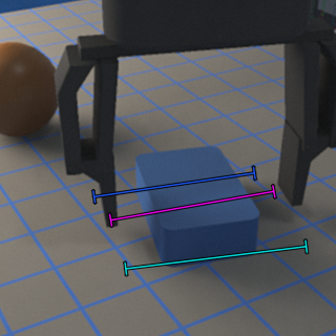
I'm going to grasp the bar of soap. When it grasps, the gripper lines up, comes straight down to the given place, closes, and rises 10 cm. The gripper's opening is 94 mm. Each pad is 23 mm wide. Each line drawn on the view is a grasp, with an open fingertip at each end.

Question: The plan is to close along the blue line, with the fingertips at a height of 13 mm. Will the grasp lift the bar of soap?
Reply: Yes
